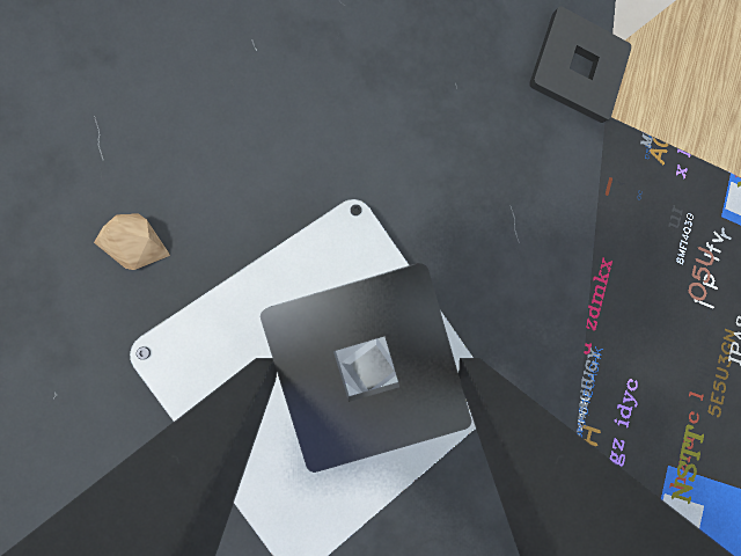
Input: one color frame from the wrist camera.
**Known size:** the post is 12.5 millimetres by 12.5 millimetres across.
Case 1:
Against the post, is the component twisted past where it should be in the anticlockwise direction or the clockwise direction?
clockwise

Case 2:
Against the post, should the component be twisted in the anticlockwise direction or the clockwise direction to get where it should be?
anticlockwise

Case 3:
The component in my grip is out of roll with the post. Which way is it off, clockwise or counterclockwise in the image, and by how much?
Clockwise, by 19°.

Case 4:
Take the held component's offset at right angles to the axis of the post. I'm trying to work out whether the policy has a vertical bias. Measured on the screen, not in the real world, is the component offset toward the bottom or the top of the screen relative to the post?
Top

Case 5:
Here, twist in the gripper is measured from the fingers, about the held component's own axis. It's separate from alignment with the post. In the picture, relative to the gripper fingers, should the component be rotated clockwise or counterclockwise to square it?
It should be rotated clockwise.

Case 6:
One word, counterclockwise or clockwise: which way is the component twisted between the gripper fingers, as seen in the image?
counterclockwise

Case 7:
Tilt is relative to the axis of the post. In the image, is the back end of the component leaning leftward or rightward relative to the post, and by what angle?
Leftward, 12°

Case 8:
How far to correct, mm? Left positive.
-3.8 mm

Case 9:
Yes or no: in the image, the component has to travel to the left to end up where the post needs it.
No

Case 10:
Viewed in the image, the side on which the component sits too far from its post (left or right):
Left

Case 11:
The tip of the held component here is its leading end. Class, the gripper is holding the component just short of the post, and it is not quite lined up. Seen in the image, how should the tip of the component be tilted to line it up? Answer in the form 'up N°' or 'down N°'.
down 8°
